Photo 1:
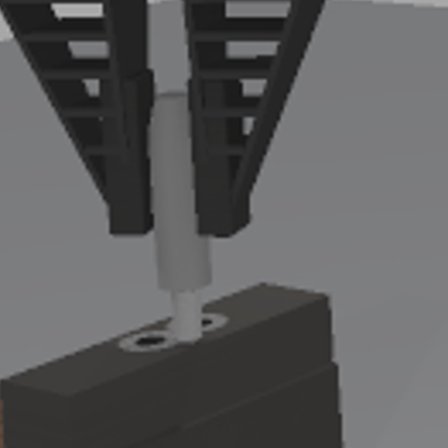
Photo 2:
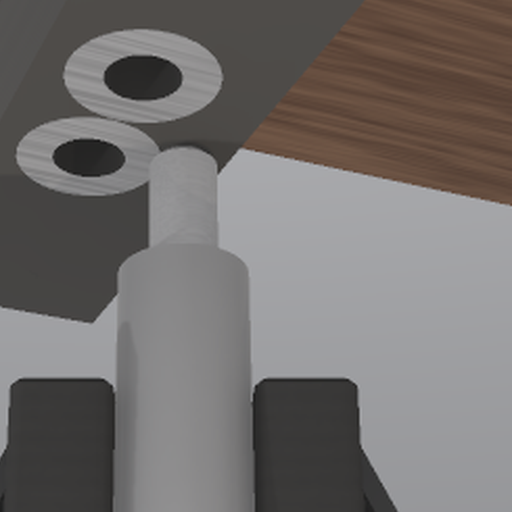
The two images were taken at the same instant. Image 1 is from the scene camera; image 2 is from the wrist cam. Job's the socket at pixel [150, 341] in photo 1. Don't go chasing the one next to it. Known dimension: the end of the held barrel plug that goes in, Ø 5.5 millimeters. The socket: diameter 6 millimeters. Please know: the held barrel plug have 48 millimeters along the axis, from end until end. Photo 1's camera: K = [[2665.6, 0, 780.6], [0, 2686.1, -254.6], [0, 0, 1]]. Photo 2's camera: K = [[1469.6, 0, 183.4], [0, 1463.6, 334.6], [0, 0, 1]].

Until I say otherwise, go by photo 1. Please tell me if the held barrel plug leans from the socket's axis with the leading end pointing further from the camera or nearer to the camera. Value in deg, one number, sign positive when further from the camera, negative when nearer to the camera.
-1
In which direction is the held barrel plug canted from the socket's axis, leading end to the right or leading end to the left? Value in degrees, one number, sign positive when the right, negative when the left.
0
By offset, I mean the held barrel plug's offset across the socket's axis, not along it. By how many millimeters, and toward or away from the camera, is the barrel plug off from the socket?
3.1 mm toward the camera.
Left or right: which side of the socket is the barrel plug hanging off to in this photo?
right
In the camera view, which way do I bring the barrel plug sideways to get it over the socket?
To the left
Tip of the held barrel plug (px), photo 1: [188, 340]
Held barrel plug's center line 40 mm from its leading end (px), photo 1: [176, 133]
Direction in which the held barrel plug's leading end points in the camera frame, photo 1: [0.04, 1.00, 0.08]
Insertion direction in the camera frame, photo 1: [0.05, 0.99, 0.09]
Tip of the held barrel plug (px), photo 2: [183, 158]
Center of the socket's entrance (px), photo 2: [89, 157]
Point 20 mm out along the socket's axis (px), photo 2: [81, 380]
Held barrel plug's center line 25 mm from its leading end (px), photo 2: [183, 440]
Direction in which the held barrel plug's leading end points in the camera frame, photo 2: [0.00, -0.90, 0.45]
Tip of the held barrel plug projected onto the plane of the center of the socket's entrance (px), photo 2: [183, 156]
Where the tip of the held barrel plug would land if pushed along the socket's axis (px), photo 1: [188, 341]
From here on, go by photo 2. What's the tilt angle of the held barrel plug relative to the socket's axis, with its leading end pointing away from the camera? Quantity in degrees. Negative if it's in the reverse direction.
1
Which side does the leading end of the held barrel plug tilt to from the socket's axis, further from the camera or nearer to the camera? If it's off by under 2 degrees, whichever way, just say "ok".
ok
